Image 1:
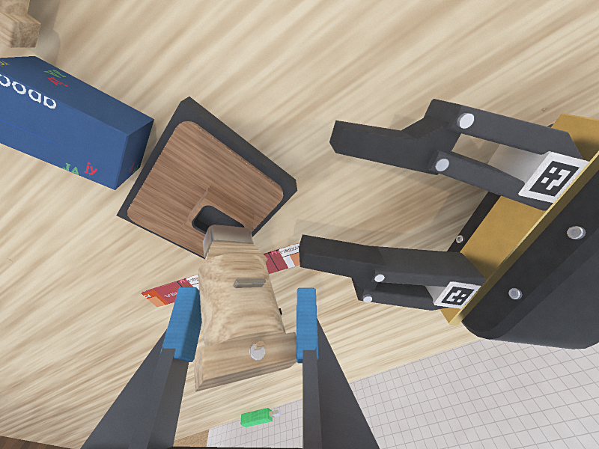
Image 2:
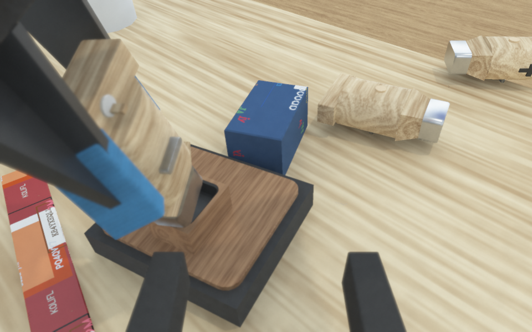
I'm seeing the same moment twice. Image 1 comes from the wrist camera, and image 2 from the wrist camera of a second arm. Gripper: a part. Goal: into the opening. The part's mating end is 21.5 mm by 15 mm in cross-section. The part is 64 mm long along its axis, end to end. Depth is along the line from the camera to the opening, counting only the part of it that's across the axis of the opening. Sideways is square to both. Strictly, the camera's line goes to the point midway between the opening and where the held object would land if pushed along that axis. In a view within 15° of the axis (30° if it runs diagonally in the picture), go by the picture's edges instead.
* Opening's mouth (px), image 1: (218, 226)
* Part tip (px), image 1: (226, 235)
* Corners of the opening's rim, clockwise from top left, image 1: (206, 204), (245, 227), (228, 245), (190, 225)
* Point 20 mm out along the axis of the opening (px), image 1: (210, 252)
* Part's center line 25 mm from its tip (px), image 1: (234, 277)
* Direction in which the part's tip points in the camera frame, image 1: [-0.31, -0.73, 0.60]
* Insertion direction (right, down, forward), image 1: [-0.07, -0.59, 0.80]
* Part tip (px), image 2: (180, 200)
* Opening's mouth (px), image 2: (187, 199)
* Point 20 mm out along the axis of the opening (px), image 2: (177, 162)
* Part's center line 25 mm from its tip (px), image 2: (149, 169)
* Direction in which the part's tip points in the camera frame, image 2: [0.22, 0.48, 0.85]
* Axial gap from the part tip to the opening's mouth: 5 mm
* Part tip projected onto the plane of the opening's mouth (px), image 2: (182, 209)
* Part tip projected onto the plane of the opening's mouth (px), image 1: (228, 229)
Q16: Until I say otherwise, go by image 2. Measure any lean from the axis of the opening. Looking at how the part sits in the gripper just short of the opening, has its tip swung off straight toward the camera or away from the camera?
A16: Its tip has swung 13° away from the camera.
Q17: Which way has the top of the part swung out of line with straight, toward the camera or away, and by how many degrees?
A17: Toward the camera, 13°
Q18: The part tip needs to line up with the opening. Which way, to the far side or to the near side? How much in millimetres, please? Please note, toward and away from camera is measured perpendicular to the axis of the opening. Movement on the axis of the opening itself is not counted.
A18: Far side, 4 mm
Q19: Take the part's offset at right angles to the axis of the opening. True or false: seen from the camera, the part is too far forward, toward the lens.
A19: True
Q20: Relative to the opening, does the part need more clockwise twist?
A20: Yes.
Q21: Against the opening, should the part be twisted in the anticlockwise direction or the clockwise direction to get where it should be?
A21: clockwise
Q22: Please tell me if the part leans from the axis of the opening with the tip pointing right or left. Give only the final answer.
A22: Right
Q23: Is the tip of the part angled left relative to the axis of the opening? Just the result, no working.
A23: No
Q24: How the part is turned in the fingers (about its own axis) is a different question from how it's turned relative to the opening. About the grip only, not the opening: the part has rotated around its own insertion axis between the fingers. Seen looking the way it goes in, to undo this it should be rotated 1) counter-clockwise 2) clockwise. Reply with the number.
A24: 1
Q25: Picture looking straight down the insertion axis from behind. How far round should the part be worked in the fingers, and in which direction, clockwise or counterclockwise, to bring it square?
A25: 29° counterclockwise
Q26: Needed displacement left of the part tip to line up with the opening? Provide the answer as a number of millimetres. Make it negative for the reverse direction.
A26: -3
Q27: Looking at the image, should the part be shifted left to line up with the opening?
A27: No
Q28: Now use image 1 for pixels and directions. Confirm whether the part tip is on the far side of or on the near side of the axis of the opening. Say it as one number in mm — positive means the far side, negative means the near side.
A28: +1
